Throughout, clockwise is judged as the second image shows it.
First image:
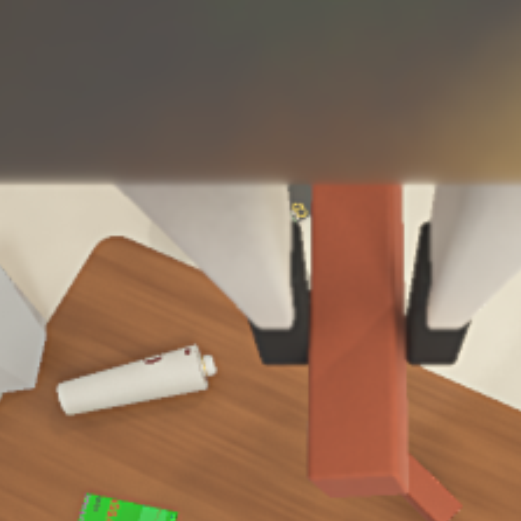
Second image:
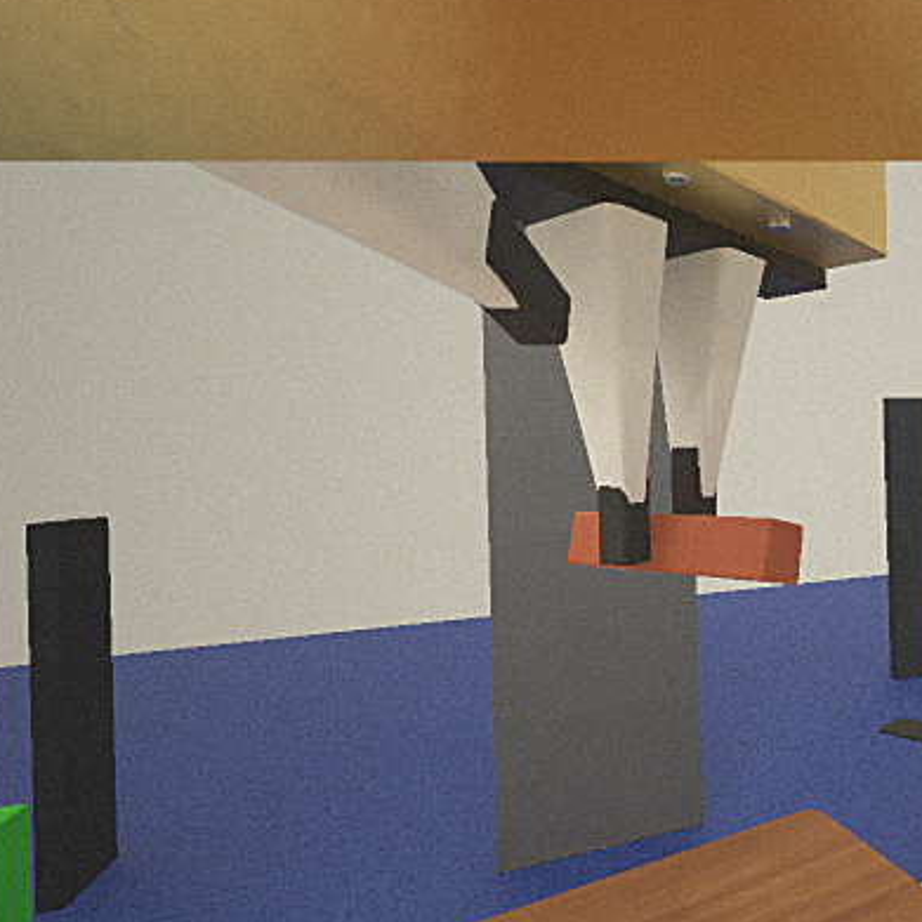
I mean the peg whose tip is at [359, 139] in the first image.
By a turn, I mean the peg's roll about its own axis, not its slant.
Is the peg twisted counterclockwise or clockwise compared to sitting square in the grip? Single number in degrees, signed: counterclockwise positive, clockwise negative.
-12
